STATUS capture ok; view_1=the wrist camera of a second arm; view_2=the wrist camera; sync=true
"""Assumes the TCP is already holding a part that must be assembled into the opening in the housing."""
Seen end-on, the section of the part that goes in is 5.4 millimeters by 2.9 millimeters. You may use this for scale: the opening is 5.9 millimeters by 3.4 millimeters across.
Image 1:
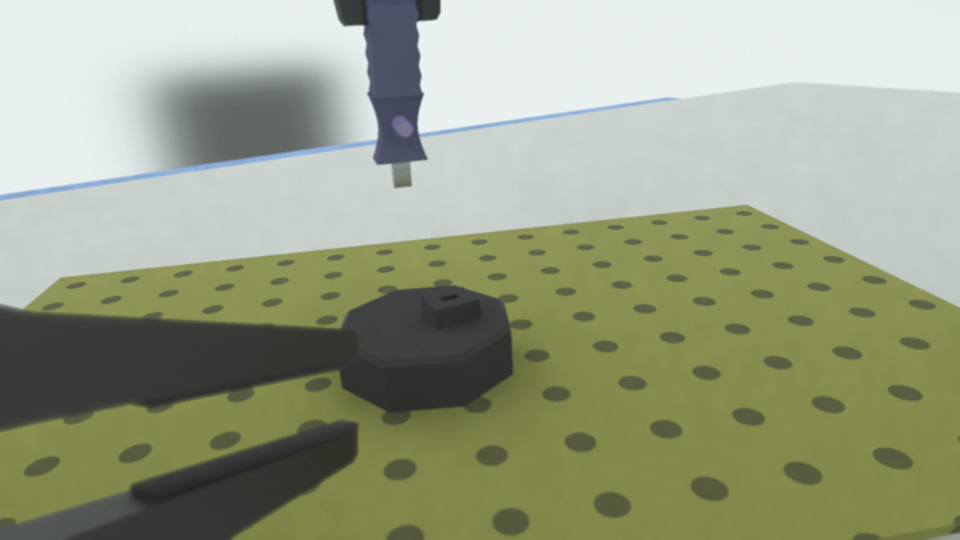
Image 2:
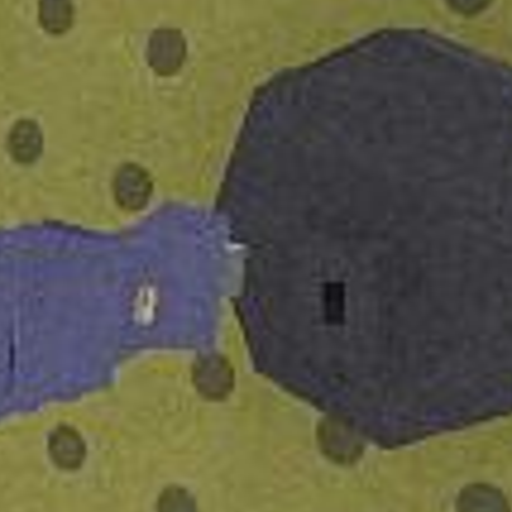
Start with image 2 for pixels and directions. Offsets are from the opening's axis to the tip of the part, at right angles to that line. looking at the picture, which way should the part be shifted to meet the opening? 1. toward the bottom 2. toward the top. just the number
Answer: 1

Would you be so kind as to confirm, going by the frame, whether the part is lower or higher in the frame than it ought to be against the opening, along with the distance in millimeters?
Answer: Higher, 7.5 mm

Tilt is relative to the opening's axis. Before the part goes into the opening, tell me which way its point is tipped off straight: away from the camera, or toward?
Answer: Toward

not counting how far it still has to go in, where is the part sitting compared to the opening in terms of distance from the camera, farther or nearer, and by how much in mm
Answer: nearer, 9.1 mm

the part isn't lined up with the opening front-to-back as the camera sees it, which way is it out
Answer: forward, toward the camera

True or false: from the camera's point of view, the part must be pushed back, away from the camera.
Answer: True

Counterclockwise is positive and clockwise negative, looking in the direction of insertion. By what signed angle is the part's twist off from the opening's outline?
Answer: -9°
